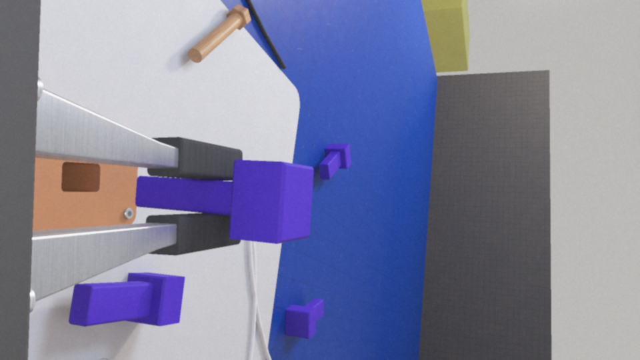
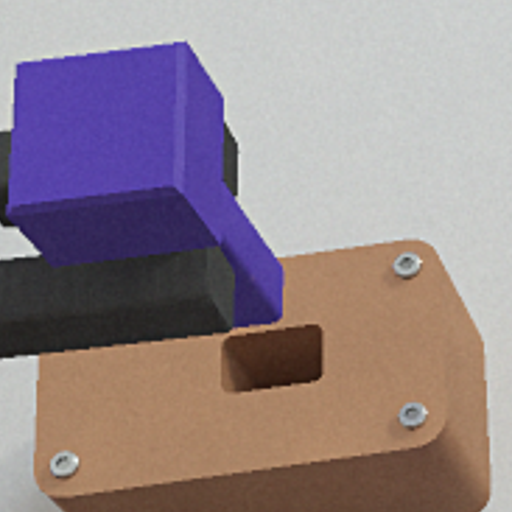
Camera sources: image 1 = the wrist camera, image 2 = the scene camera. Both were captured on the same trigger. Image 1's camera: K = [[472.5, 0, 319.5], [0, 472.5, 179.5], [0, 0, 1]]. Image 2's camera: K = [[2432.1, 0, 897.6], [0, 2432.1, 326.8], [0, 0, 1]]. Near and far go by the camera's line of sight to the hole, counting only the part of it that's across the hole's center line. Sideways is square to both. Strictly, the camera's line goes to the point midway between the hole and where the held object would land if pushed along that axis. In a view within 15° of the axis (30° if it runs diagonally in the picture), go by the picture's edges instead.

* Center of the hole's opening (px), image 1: [81, 177]
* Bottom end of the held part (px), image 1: [152, 191]
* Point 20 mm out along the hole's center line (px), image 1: [124, 178]
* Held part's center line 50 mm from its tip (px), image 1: [279, 201]
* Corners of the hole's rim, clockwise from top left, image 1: [62, 161], [100, 163], [99, 191], [61, 192]
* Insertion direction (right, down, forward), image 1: [-0.94, -0.02, 0.35]
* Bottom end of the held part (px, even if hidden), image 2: [230, 299]
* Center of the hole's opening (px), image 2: [272, 358]
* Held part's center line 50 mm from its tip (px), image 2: [113, 147]
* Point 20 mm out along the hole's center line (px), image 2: [234, 306]
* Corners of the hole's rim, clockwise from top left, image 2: [221, 337], [322, 322], [323, 380], [221, 395]
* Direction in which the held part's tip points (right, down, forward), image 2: [0.07, 0.41, 0.91]
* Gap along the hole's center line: 30 mm
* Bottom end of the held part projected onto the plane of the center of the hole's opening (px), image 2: [288, 379]
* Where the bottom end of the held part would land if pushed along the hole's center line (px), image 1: [87, 188]
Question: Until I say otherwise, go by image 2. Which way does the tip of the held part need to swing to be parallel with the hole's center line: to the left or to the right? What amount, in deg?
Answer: Left, 1 deg
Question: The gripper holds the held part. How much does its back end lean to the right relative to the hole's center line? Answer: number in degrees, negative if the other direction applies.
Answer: -1
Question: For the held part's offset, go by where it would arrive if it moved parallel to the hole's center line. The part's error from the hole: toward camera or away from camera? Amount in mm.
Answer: Toward camera, 5 mm.
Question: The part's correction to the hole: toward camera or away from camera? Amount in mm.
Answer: Away from camera, 5 mm.
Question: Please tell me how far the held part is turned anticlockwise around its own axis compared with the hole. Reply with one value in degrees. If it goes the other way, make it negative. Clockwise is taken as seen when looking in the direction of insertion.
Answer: -1
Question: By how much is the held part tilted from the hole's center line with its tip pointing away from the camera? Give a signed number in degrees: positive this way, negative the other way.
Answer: +1
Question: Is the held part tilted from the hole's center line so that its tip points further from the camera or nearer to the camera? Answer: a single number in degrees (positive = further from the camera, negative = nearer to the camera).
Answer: +1
